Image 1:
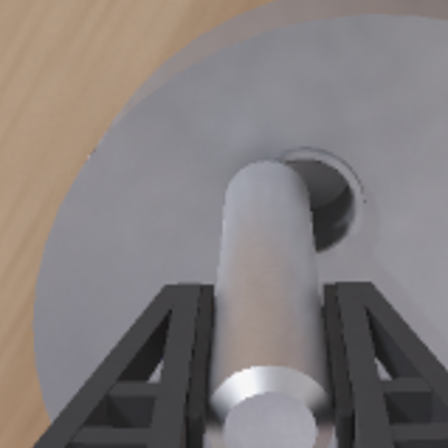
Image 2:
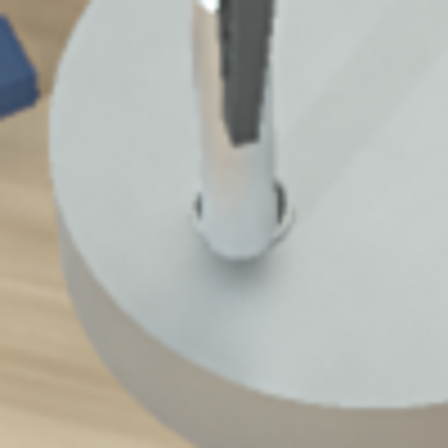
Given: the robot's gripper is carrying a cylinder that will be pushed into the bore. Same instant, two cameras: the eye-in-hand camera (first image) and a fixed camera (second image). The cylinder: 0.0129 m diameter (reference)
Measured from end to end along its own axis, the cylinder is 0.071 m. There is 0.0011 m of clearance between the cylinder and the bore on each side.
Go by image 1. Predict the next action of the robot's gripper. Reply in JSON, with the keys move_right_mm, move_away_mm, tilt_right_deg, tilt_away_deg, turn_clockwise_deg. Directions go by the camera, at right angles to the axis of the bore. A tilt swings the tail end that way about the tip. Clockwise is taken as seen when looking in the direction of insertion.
{"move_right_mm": 6.0, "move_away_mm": 1.3, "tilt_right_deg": -3, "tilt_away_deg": 0, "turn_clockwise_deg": 0}
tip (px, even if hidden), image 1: (267, 197)
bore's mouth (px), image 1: (305, 207)
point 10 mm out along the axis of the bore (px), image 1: (304, 230)
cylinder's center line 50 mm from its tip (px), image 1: (269, 338)
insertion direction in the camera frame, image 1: [0.06, -0.24, 0.97]
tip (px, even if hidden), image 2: (240, 233)
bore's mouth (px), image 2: (241, 203)
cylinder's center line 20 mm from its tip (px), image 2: (237, 164)
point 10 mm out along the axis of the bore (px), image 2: (240, 171)
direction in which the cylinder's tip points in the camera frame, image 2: [-0.03, 0.69, 0.73]
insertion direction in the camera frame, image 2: [-0.04, 0.65, 0.76]
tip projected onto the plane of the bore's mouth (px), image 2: (240, 234)
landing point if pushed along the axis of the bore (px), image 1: (267, 196)
